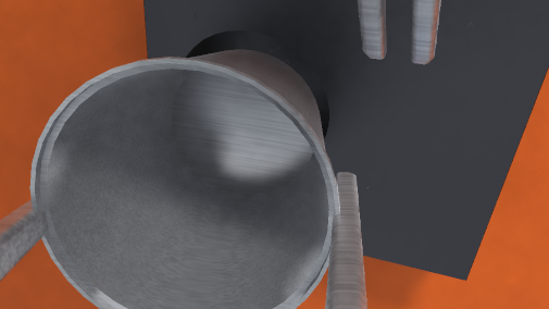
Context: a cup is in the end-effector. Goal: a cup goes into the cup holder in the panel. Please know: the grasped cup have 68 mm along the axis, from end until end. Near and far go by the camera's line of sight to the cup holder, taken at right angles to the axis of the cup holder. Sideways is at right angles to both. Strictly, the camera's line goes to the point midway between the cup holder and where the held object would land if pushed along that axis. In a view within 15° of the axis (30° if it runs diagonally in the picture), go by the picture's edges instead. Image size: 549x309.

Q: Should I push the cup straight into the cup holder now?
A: No. Tilt the cup's rear end 17° to the far side, pivoting on its leading end. Move the cup 2 mm left and 2 mm to the near side. Then guide it straight in.
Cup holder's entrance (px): (252,106)
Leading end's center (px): (245,125)
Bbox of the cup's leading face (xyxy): [169, 49, 320, 195]
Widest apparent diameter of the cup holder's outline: 161 px
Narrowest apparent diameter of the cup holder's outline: 131 px
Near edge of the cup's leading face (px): (288,65)
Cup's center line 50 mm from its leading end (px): (206,181)
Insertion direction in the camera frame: [0.20, -0.52, 0.83]
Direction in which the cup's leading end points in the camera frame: [0.03, -0.32, 0.95]
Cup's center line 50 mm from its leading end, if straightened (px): (180,217)
